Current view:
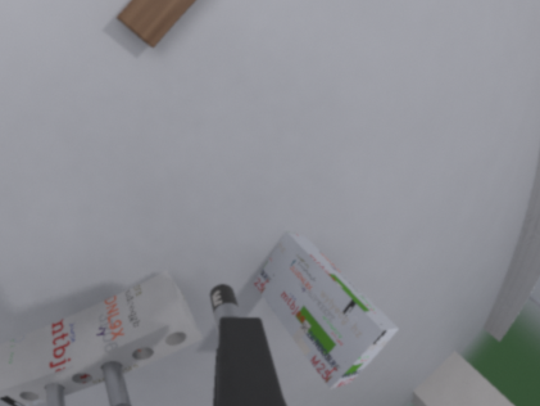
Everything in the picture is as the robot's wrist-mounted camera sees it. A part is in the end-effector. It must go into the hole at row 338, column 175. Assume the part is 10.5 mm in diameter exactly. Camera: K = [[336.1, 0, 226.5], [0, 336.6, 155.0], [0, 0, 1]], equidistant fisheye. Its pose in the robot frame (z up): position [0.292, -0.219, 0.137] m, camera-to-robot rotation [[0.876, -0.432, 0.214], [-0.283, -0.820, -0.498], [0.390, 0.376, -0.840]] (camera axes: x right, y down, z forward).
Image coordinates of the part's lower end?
(221, 293)
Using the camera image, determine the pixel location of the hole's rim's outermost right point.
(186, 334)
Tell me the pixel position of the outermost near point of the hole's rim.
(172, 333)
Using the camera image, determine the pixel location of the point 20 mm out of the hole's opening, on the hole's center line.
(188, 369)
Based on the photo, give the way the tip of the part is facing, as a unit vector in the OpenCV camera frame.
[-0.15, -0.16, 0.98]
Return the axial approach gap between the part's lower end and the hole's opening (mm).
9
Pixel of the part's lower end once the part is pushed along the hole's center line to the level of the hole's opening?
(214, 280)
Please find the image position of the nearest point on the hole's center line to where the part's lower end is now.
(181, 352)
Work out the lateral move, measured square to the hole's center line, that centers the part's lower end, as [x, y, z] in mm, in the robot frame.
[-31.8, -27.7, 0.0]
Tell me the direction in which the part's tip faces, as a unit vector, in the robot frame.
[0.15, -0.31, -0.94]
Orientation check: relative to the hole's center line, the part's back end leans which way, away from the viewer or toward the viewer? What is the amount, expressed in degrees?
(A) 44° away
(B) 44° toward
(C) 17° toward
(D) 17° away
C
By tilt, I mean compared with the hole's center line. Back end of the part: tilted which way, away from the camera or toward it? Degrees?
Toward the camera, 17°
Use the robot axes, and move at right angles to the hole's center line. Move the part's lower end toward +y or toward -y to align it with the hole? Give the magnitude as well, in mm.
28 mm -y
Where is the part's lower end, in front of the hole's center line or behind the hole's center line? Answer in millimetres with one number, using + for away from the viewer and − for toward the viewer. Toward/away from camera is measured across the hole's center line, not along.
-31
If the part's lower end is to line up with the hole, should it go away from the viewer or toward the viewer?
away
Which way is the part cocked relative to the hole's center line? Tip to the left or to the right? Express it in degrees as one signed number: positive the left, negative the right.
-11
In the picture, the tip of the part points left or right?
right
